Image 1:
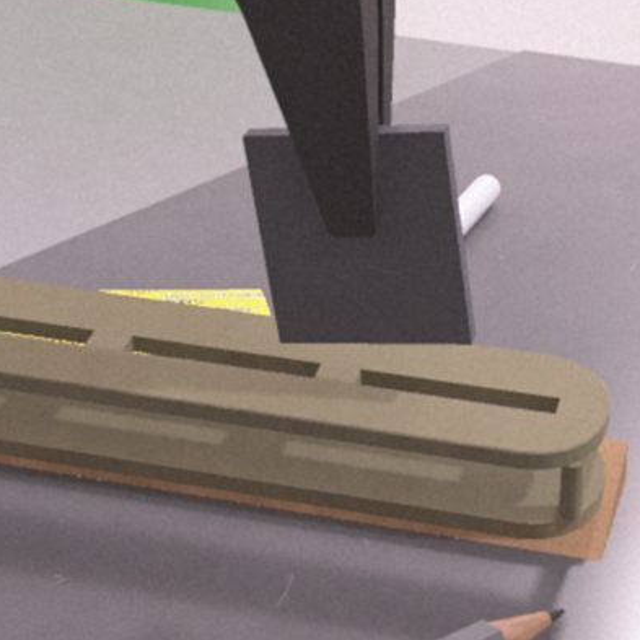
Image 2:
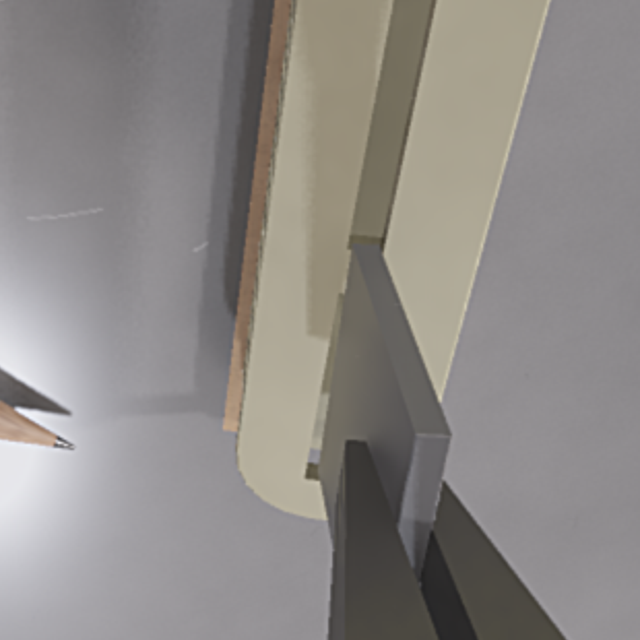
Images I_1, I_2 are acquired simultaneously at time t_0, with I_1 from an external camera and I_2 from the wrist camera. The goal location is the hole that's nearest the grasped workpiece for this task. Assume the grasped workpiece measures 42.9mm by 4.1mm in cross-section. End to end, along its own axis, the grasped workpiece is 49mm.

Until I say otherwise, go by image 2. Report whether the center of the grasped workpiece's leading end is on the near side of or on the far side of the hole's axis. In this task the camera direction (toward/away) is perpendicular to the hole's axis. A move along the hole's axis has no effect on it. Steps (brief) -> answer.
Image 2: leading end at (346, 363), hole at (336, 394)
Image 1: leading end at (377, 339), hole at (456, 391)
Let g be the gap along the axis, d the offset away from image 2's camera, and s the offset to the right in image 2
s ≈ 1.7 mm
In image 2 it looks -5.0 mm out along the axis: 0.67 g + 0.74 d = -5.0
In image 1 it looks -17.0 mm across the axis (right is positive): 1.0 d + 0.07 s = -17.0
Solving: g = 11.4 mm, d = -17.1 mm
Answer: near side
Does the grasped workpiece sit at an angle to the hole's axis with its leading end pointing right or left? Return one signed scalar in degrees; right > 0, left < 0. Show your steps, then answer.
Leading end at (346, 363)
20 mm back along its center line: (366, 437)
If it were straight, that would be at (348, 452)
The difference has a component of 18.3 px right
At about 7.07 px/mm, that's 18.3 / 7.07 = 2.6 mm
Its back end leans asin(2.6 / 20) = 7° that way, so its leading end points left
Answer: -7
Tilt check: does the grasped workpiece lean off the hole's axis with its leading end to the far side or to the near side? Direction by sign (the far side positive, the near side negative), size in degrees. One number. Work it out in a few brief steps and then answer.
If it were straight, the grasped workpiece would be seen about 40° from end-on
It's seen about 33° from end-on
Its back end leans 40 - 33 = 7° to the near side, so its leading end points to the far side
Answer: 7
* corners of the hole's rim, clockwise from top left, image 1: (360, 368), (560, 398), (555, 414), (353, 384)
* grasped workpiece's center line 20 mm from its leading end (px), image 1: (364, 256)
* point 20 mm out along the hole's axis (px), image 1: (456, 316)
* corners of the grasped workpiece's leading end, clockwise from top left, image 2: (352, 243), (379, 244), (342, 471), (317, 469)
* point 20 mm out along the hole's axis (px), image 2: (337, 476)
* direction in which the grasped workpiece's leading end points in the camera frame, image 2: [0.06, -0.45, 0.89]
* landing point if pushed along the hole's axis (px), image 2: (345, 318)
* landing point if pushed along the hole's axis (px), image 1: (378, 382)
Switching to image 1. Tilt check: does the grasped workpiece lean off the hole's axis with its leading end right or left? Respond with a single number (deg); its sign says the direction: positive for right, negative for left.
7
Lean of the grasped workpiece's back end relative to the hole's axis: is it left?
yes
